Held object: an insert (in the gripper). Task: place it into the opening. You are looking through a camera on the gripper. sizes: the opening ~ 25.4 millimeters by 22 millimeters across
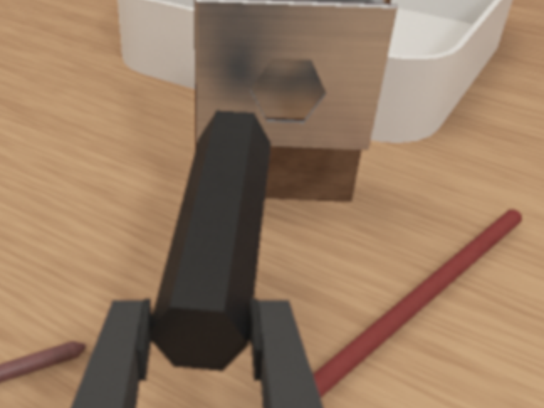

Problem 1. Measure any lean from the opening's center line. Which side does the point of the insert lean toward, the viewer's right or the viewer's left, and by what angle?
The viewer's right, 4°

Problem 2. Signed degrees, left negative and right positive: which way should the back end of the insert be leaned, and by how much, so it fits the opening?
+4°

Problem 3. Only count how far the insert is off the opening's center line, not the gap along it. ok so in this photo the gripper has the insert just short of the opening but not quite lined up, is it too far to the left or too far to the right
too far to the left

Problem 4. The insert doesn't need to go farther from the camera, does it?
No, it doesn't.

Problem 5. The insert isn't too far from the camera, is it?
Yes, it is.
